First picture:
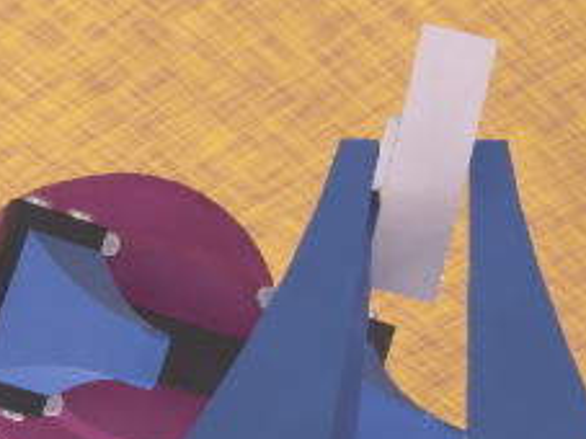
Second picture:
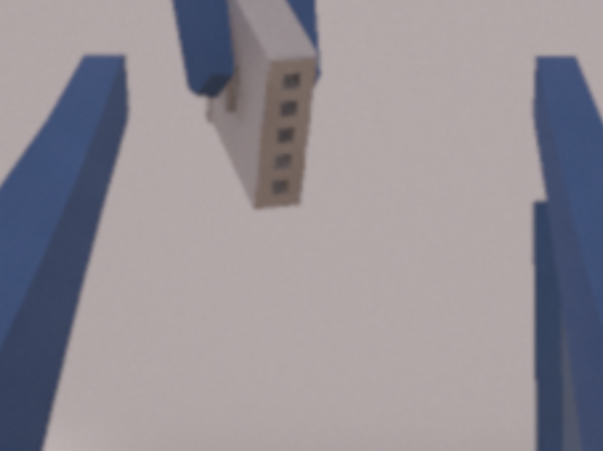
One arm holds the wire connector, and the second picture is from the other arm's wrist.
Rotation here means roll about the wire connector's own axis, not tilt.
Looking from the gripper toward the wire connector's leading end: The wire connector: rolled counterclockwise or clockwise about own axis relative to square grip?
Clockwise
